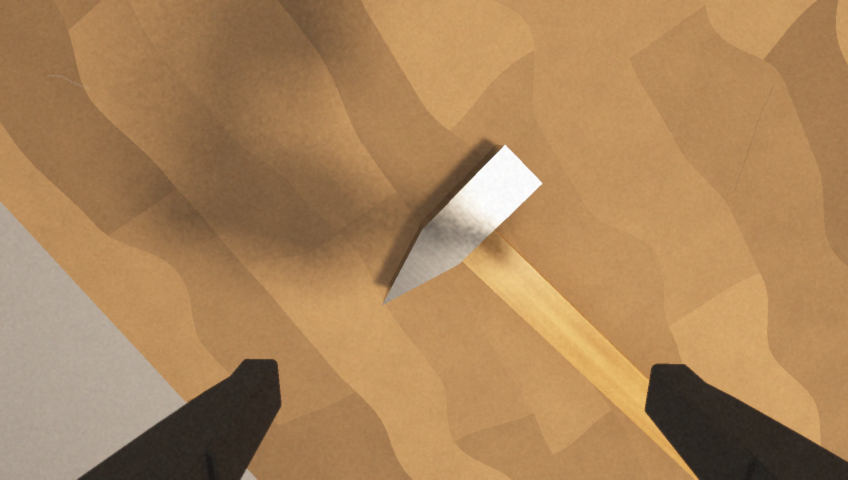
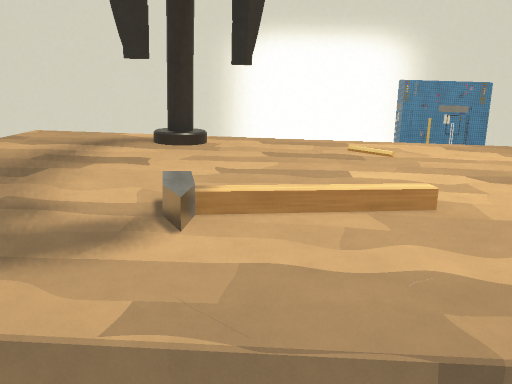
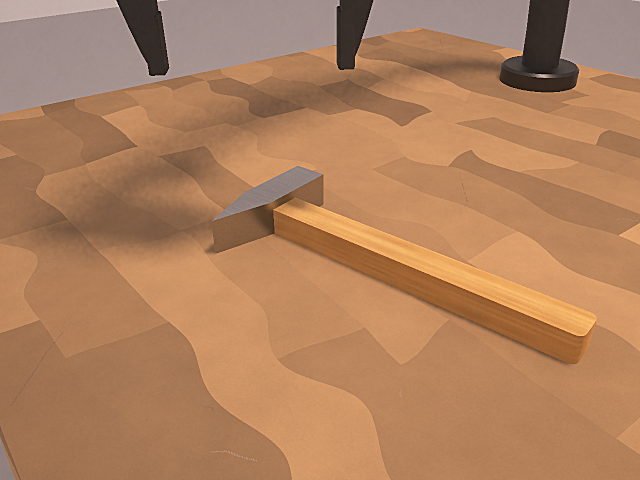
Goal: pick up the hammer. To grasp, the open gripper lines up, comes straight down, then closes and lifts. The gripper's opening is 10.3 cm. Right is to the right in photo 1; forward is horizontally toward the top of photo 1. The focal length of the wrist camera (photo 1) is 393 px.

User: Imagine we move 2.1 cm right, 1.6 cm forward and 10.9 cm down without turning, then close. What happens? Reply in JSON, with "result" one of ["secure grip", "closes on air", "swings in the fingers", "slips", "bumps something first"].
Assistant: {"result": "secure grip"}

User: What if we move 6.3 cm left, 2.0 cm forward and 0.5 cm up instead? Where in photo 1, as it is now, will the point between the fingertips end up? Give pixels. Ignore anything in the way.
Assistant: (221, 326)

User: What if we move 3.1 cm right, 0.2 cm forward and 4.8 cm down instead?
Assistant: (530, 309)

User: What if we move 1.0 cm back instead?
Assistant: (461, 417)

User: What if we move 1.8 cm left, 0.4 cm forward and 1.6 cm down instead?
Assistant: (403, 345)
